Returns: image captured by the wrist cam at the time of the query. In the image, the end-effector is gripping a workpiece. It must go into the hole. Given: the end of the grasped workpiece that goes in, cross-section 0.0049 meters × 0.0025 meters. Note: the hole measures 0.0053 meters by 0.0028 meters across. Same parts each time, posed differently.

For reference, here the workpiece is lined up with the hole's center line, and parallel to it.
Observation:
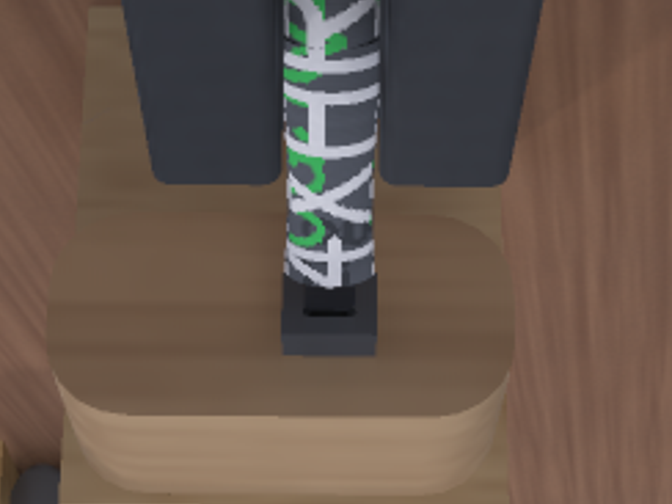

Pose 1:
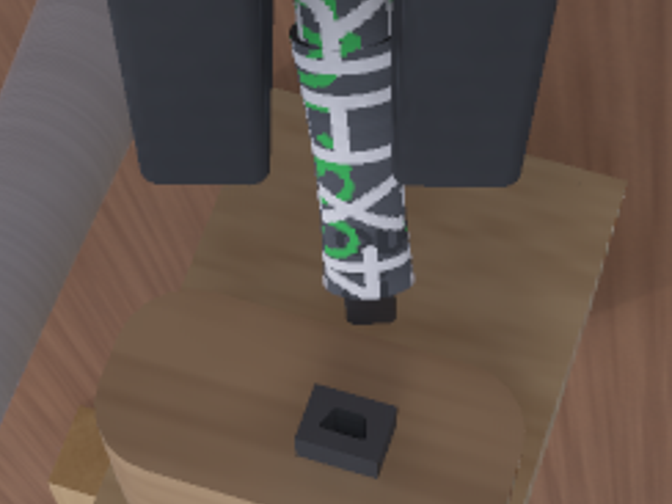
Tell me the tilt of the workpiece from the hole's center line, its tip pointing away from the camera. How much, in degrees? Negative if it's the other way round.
-3
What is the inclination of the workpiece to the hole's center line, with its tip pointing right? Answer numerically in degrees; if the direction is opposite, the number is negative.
4
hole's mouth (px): (346, 422)

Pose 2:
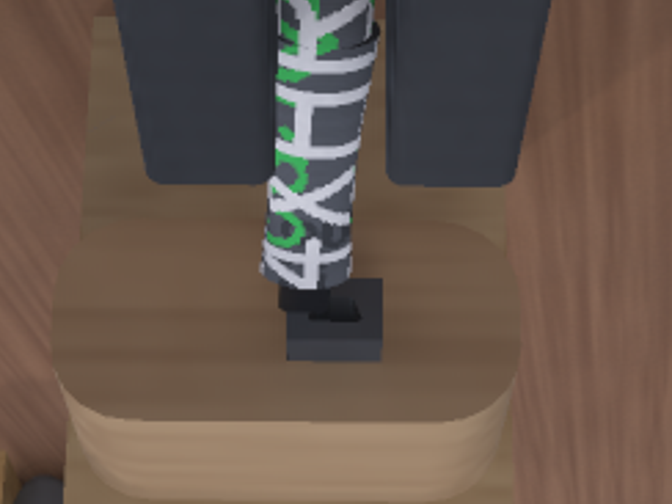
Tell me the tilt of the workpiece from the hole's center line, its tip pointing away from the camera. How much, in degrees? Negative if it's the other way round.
0
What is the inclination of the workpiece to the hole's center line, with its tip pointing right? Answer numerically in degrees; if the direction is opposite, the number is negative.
-3
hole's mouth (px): (334, 308)

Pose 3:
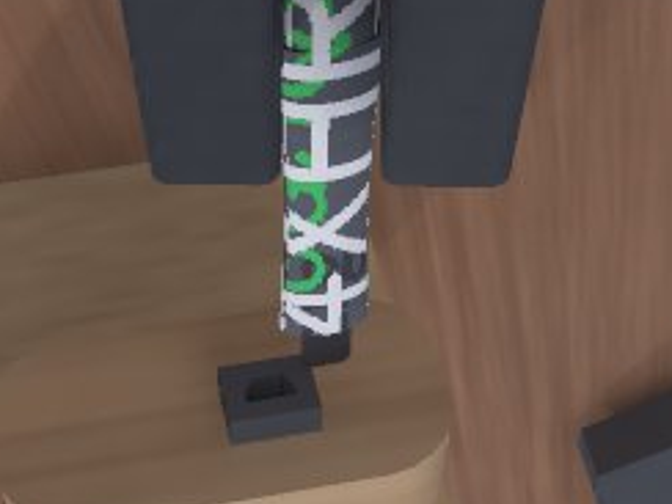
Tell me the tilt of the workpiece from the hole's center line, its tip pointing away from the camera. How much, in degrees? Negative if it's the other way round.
-2
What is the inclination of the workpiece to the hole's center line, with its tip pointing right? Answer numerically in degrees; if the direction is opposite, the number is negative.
0
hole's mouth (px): (269, 387)

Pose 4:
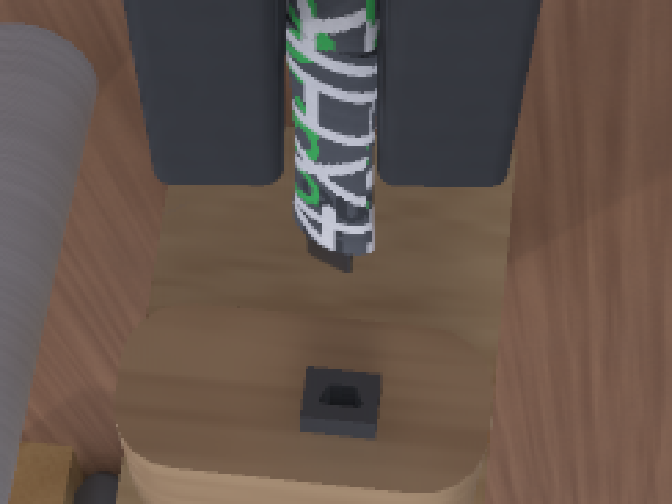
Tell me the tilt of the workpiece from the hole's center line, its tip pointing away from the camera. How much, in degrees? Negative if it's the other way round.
8
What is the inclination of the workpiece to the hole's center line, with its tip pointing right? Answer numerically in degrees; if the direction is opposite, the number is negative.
0
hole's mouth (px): (341, 395)

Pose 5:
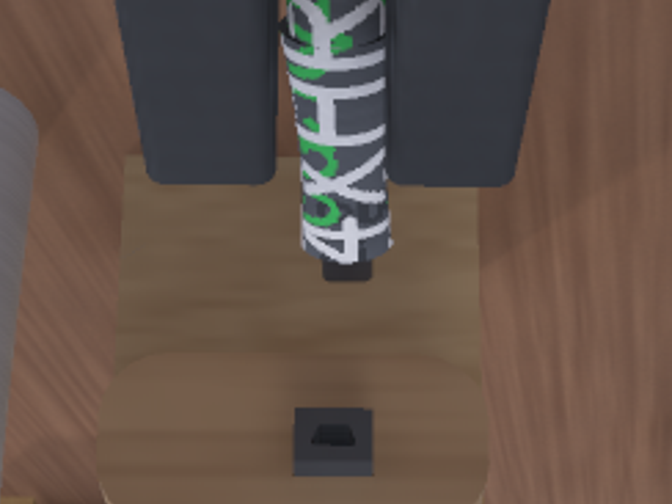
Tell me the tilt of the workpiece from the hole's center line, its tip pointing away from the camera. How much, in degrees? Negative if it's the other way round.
5
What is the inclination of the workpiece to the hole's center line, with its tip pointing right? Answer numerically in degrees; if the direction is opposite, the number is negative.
2
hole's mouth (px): (333, 434)

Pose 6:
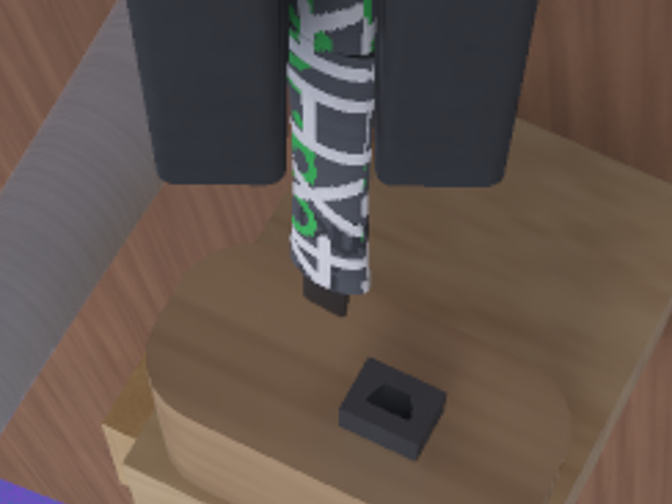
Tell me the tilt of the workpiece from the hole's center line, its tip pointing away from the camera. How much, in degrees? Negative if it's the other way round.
0
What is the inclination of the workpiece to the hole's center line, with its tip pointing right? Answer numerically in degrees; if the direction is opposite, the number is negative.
0
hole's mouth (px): (393, 400)
